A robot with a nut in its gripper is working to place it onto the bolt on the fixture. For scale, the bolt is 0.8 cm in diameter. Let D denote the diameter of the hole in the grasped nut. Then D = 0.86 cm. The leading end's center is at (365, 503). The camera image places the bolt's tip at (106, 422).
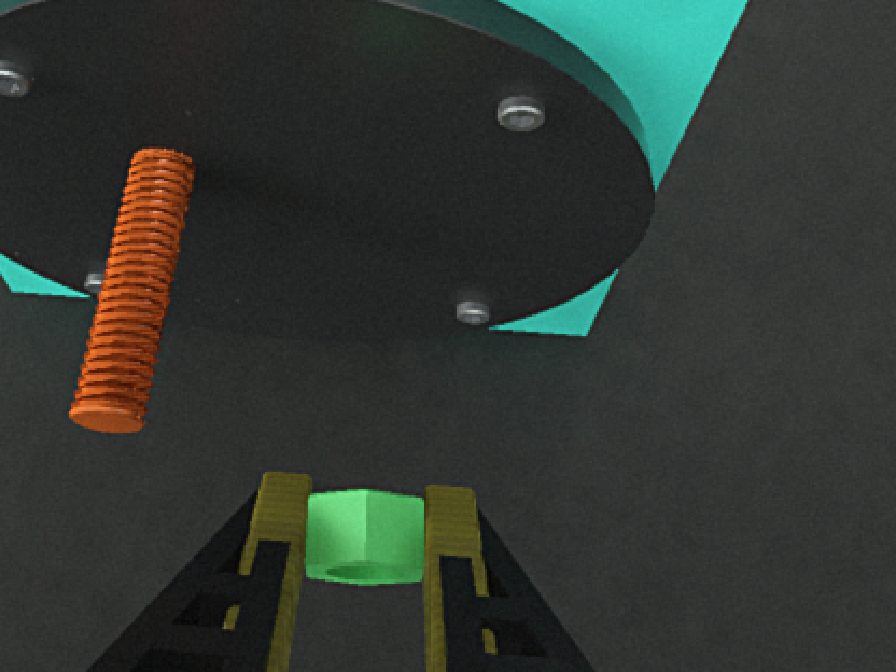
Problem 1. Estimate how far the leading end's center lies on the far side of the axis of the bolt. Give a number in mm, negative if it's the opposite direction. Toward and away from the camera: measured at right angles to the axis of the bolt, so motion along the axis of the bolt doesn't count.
14.5
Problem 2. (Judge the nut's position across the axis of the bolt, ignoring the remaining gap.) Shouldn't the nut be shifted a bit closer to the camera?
Yes
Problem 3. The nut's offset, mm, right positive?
29.0 mm
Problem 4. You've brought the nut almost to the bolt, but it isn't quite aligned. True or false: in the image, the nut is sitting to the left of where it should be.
False
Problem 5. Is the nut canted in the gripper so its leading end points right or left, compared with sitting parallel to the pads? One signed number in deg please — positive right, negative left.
-3
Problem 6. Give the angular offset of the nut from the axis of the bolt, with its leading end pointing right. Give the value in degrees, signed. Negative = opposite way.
-3
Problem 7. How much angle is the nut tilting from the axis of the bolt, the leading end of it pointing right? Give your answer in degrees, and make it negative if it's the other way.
-3
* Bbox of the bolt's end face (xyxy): [69, 410, 143, 433]
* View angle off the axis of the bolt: 76°
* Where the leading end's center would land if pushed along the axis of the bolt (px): (366, 487)
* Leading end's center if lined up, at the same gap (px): (102, 439)
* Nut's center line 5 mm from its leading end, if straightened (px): (362, 554)
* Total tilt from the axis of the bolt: 3°
